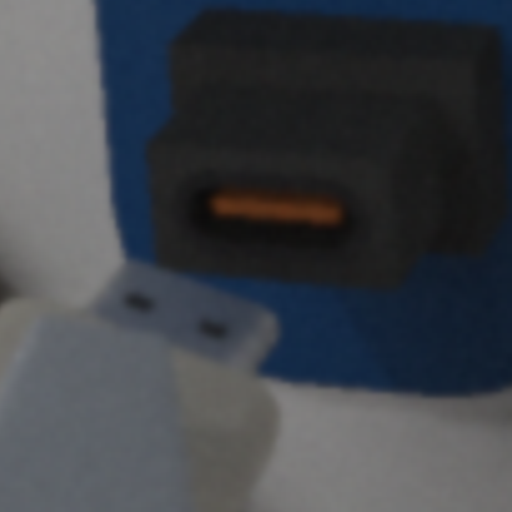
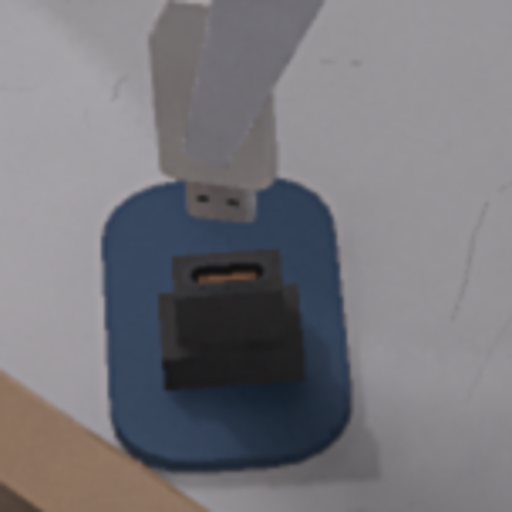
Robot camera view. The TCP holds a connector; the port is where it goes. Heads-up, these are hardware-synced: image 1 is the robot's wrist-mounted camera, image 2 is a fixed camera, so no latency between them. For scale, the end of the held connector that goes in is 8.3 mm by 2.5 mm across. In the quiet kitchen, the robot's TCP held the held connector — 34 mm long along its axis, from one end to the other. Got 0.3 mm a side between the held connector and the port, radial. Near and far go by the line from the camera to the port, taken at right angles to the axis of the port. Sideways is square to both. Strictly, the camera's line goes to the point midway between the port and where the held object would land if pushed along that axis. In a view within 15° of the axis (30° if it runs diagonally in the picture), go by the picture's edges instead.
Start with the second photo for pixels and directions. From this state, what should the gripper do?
Roll the connector 16.8 degrees counterclockwise, as seen from its back end. Then slide it straight in.
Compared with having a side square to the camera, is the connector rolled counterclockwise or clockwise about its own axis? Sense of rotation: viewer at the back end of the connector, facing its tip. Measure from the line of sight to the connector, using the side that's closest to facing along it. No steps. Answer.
clockwise
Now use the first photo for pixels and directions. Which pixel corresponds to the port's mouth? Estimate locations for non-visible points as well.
(270, 217)
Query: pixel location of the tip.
(198, 303)
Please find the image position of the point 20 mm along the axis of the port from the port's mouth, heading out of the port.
(108, 423)
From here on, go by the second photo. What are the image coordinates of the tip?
(222, 213)
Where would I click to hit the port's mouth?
(226, 273)
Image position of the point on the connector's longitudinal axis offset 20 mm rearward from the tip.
(212, 88)
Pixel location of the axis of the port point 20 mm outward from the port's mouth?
(218, 148)
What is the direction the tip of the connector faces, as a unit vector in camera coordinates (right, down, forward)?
[0.05, 0.72, 0.69]
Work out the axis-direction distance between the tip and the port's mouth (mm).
9
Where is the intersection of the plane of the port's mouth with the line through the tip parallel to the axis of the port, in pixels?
(226, 271)
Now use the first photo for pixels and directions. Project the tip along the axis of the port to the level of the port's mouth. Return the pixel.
(269, 213)
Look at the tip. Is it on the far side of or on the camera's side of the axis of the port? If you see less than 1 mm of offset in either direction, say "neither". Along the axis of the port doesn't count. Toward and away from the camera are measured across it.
neither
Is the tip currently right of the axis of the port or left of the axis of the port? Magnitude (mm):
0 mm
